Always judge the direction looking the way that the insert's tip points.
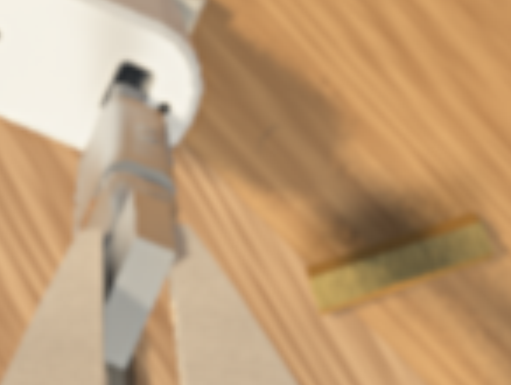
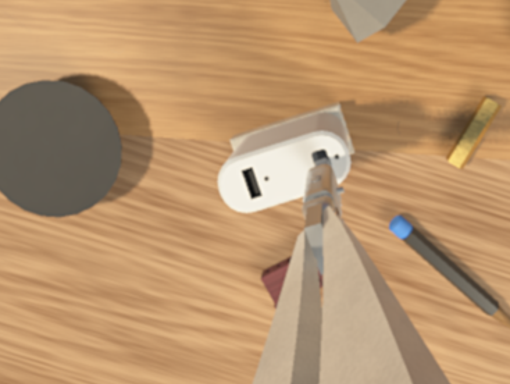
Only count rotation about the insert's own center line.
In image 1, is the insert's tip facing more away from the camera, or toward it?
away
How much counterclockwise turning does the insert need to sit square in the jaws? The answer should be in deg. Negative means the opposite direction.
+26.9
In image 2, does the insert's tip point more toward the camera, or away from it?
away
